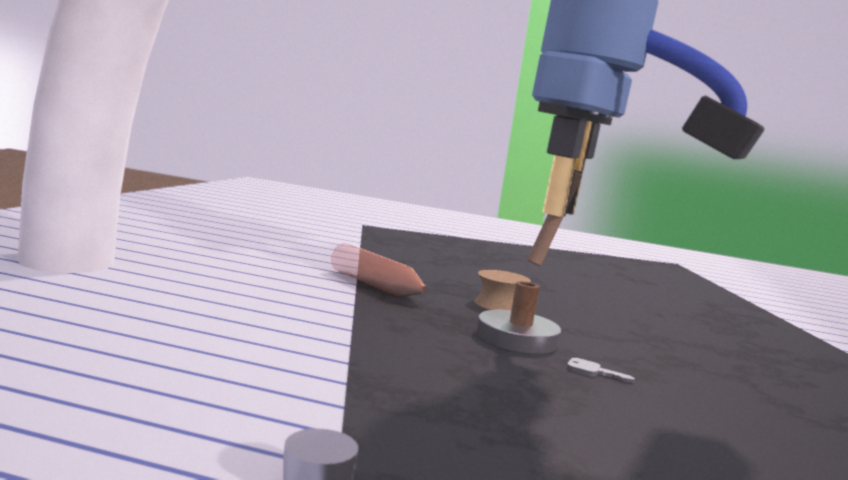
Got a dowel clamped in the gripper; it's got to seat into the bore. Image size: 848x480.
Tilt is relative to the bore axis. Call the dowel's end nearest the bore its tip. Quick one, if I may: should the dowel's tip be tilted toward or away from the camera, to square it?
Away
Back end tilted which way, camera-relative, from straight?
Away from the camera.
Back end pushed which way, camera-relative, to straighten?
Toward the camera.
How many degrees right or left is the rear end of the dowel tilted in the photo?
15° right.
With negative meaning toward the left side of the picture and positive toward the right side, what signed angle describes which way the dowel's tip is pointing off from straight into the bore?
-15°
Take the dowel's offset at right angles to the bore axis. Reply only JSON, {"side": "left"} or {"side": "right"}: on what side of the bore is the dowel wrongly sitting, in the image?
{"side": "right"}
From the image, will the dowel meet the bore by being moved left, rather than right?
Yes
